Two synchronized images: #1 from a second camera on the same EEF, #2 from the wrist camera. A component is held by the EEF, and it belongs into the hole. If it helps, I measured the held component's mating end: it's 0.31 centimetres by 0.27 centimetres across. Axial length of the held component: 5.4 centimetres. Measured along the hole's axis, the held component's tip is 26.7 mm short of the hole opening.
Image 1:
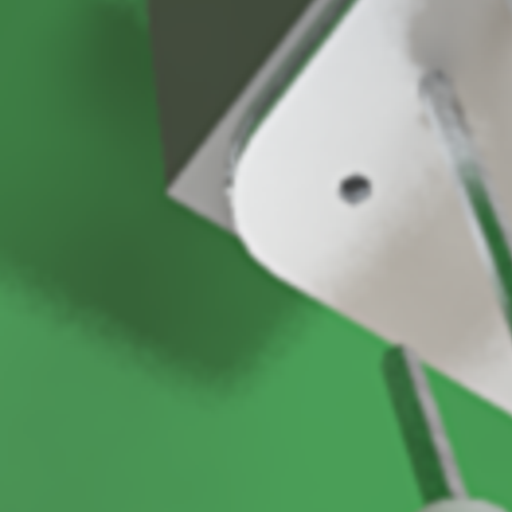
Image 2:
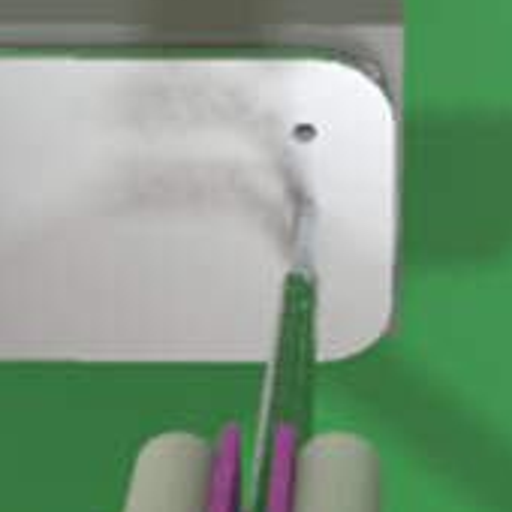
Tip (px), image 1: (398, 358)
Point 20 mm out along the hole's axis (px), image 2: (297, 243)
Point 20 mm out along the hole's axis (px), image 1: (389, 308)
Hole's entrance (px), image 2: (304, 132)
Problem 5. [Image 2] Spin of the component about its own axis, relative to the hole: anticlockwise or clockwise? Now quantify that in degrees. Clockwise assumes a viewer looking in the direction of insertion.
Hard to tell from this view: probably between 4° clockwise and 24° anticlockwise. A closer look or another angle would help.
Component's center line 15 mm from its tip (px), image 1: (438, 480)
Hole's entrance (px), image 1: (354, 189)
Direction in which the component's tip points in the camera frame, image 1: [-0.18, -0.30, 0.94]
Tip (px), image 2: (294, 281)
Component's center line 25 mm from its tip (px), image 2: (270, 467)
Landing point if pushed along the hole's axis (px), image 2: (304, 129)
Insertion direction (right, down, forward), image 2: [0.00, -0.48, 0.88]
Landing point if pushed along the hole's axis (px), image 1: (351, 193)
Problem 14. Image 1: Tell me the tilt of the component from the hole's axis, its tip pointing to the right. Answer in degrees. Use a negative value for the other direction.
-2
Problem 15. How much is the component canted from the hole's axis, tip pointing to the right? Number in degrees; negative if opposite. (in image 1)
-2
